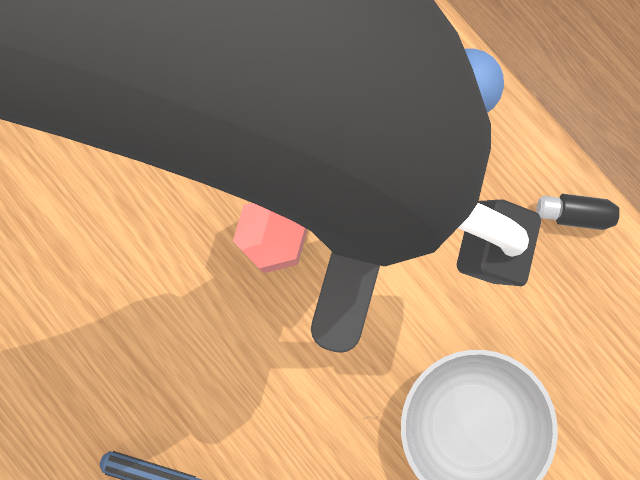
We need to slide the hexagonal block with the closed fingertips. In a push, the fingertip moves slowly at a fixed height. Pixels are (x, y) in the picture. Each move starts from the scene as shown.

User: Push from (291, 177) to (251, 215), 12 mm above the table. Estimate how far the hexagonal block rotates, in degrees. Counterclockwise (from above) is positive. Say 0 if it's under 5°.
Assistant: 37

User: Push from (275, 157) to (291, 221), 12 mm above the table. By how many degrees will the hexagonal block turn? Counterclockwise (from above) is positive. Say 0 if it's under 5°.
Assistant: -31

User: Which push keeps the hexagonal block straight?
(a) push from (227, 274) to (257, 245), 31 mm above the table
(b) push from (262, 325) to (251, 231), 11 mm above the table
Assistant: (a)
